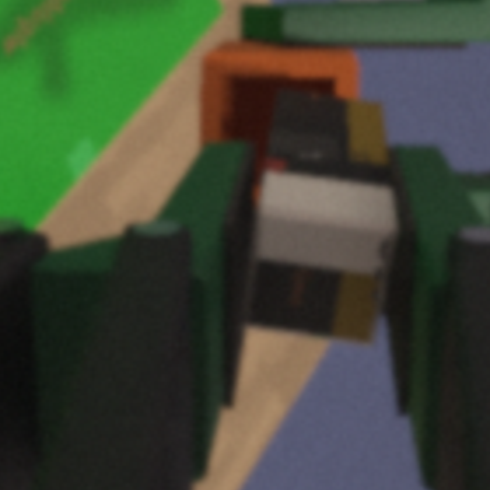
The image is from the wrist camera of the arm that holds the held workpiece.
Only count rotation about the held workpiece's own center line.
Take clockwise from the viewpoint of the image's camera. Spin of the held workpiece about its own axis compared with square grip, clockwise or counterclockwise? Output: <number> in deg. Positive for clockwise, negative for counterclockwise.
+7
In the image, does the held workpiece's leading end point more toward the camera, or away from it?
Away
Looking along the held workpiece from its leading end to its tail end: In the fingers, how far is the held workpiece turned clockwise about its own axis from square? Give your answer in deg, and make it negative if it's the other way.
-7
